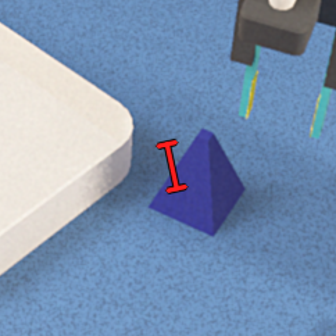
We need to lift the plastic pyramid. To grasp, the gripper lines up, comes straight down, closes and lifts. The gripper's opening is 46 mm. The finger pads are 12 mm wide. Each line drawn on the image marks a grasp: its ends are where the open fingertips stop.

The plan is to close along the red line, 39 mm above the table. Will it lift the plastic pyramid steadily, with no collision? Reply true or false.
false
